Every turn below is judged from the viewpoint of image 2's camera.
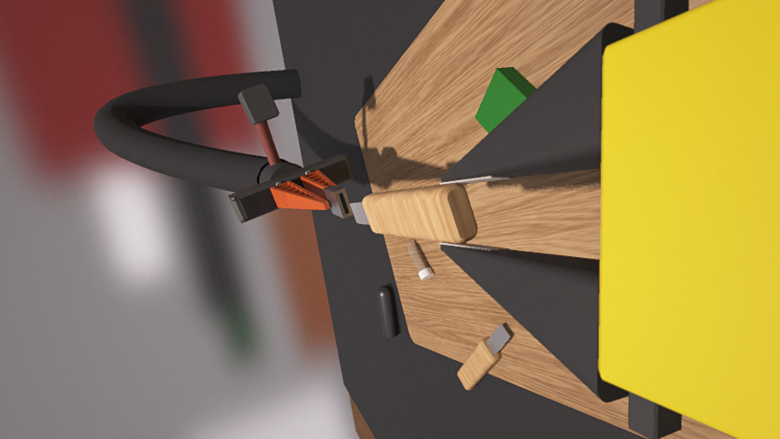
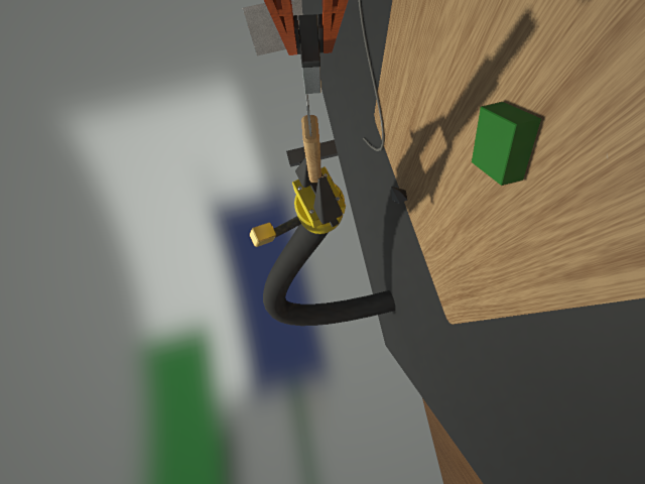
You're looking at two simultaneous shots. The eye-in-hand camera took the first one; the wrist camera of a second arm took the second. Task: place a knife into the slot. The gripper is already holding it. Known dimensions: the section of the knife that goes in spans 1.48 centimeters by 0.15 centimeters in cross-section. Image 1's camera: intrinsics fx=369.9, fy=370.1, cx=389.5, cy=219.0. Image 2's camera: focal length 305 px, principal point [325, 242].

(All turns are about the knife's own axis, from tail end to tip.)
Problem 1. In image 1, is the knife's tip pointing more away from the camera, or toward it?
away
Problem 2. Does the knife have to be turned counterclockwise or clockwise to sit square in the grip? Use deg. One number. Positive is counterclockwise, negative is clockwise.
22
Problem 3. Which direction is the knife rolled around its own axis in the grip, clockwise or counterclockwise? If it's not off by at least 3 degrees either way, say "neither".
clockwise
